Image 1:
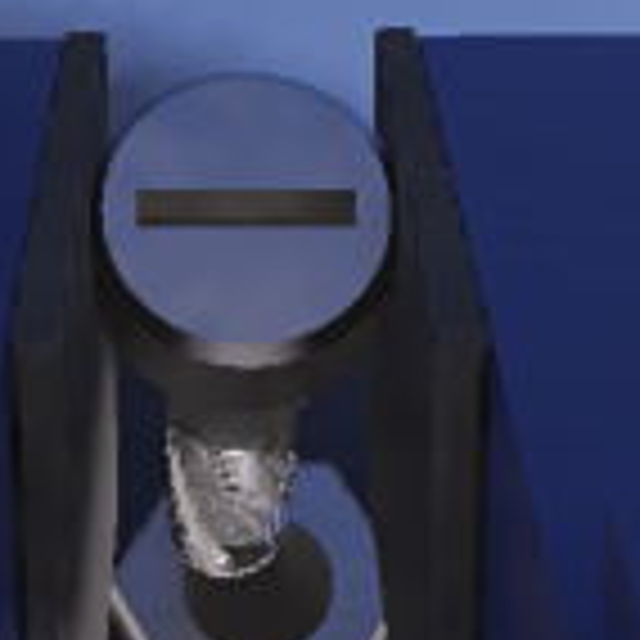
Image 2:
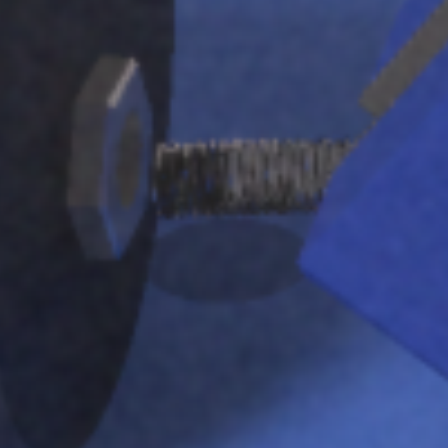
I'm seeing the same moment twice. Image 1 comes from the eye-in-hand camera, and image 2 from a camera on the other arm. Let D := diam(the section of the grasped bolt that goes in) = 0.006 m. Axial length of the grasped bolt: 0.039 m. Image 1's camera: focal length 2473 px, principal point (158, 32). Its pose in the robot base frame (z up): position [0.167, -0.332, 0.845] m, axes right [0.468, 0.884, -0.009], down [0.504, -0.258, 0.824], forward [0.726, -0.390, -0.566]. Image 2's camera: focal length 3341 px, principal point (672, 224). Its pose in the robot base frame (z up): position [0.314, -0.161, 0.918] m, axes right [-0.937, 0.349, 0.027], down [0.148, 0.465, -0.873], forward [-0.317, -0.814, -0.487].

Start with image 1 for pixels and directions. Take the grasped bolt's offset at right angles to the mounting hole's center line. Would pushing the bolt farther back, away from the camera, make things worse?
Yes

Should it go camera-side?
Yes.

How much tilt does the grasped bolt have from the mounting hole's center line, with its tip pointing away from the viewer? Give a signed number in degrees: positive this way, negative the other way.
7

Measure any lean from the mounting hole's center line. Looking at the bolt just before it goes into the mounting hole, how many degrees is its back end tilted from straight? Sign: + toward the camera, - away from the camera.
+7°

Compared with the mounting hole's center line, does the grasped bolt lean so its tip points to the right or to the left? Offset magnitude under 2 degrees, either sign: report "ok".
ok

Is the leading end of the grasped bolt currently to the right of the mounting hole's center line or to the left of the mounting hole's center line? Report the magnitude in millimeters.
1.5 mm left

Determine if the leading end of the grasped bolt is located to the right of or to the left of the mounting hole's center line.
left
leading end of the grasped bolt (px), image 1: (227, 519)
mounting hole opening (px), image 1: (258, 583)
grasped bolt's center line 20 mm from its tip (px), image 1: (235, 385)
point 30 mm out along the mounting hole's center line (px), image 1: (262, 292)
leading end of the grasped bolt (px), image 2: (162, 180)
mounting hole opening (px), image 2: (130, 159)
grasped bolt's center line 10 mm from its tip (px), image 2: (289, 176)
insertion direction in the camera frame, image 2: [-0.99, -0.07, 0.08]
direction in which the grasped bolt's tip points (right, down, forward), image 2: [-0.99, 0.03, 0.16]
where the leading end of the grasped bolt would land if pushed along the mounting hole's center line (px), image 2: (136, 178)
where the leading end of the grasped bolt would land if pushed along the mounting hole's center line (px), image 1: (227, 536)
